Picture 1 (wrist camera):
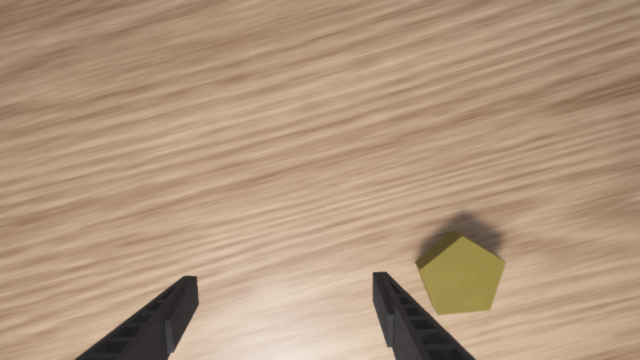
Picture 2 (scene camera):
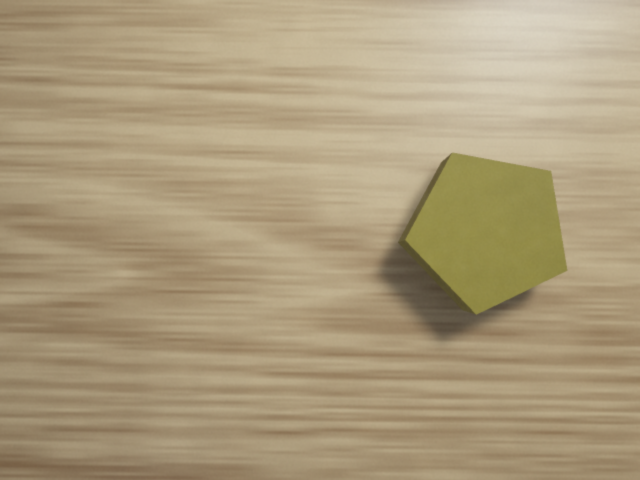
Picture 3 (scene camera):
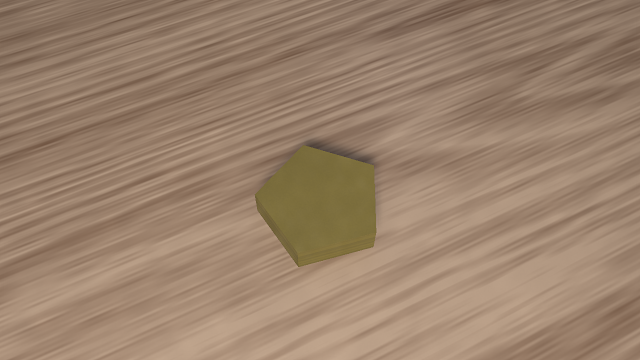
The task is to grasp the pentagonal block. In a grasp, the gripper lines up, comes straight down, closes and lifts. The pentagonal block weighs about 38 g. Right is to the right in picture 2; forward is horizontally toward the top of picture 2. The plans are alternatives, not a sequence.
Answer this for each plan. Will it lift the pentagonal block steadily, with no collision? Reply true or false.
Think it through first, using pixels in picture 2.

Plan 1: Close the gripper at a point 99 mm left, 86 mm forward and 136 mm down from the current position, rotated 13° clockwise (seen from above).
Open fingertips: [415, 195] and [566, 275]
Their height above the table: 7 mm
Way in: clear.
The fingers overlap it by 9 mm from their tips.
Width at the pads: 59 mm
Once gripped, the pads press on it head-on.
Weight: about 38 g
Center of mass: [482, 230], 3 mm horizontally from the middle of where it's gripped
The pads can hold that.
Answer: true

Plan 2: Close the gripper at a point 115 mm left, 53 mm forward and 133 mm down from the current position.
Open fingertips: [370, 295] and [539, 340]
Their height above the table: 9 mm
Way in: clear.
The fingers overlap it by 6 mm from their tips.
They meet a corner or a slope.
That's too steep for friction to hold.
Answer: false
